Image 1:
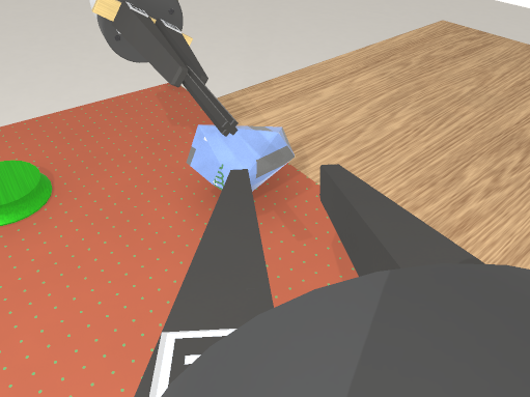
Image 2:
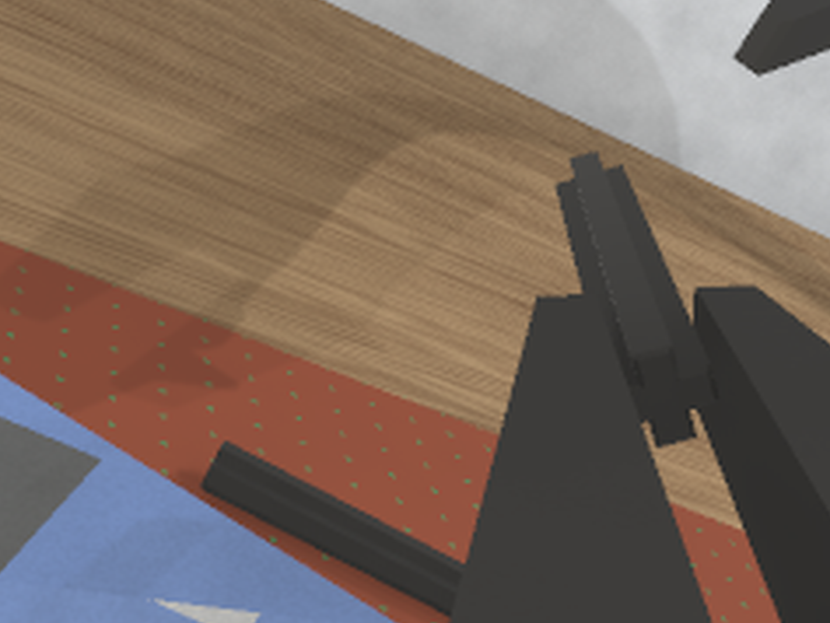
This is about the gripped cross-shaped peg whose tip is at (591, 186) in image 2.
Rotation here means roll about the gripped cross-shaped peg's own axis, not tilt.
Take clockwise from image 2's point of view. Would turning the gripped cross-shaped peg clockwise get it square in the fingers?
Yes
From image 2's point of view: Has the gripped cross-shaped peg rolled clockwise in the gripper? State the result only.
No
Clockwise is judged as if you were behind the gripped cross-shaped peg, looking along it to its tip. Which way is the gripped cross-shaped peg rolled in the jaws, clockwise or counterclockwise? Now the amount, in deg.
14° counterclockwise
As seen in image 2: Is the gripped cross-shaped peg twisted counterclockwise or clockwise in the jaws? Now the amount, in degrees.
14° counterclockwise
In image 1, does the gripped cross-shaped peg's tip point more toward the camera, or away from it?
Toward
